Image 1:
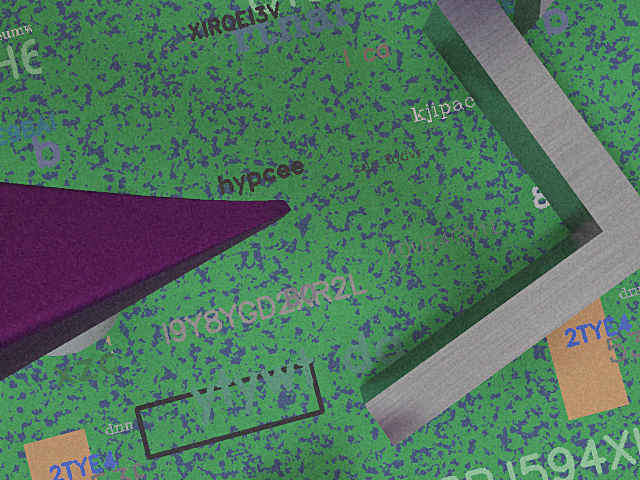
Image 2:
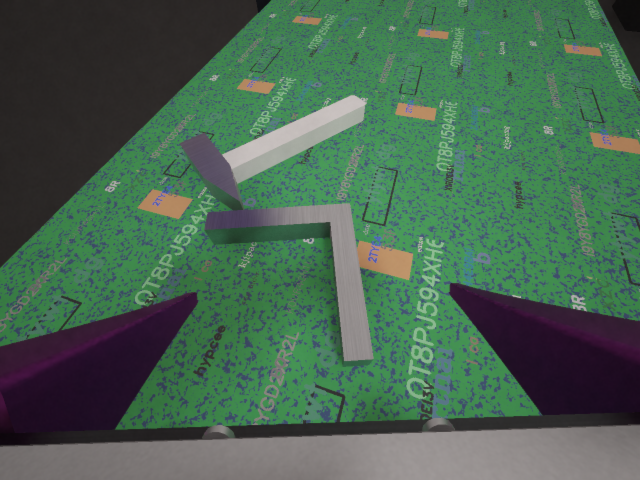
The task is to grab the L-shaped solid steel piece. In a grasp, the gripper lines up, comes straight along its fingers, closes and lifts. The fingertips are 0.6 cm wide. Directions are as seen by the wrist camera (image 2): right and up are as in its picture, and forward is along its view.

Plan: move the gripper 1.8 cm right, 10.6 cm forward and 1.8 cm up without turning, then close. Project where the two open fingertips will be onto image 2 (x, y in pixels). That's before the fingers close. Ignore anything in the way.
(275, 249) and (410, 244)

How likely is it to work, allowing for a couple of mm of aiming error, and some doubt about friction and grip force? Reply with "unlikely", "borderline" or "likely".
borderline
